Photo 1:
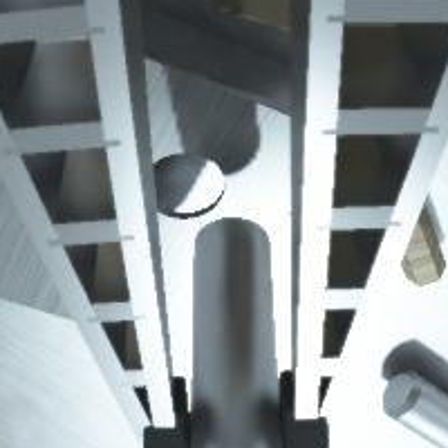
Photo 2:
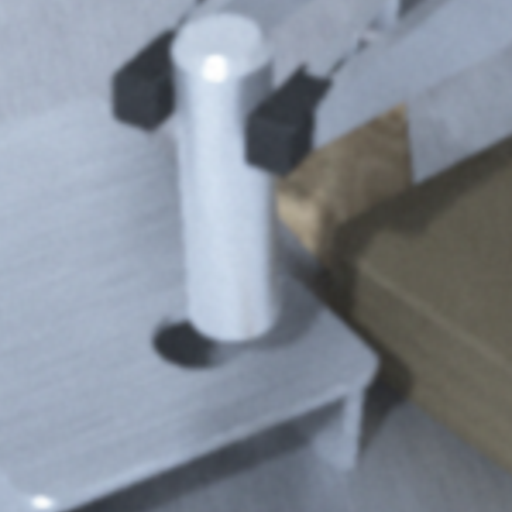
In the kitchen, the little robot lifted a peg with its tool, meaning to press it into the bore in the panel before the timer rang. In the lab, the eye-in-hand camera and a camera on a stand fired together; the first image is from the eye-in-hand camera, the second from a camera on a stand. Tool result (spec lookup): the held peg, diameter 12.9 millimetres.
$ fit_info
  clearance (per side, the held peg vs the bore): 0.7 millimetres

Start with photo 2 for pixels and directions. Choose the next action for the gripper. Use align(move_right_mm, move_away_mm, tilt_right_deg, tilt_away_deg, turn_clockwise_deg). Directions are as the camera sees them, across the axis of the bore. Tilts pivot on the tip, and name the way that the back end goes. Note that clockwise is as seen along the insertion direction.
align(-5.2, 7.1, 4, 4, 0)
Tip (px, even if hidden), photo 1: (232, 237)
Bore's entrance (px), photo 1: (183, 186)
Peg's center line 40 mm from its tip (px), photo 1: (235, 437)
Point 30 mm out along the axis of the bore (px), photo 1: (182, 304)
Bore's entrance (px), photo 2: (198, 338)
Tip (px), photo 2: (234, 318)
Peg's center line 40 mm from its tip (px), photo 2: (224, 91)
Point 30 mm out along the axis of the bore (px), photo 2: (202, 173)
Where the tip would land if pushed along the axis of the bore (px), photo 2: (232, 371)
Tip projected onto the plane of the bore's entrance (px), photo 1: (230, 202)
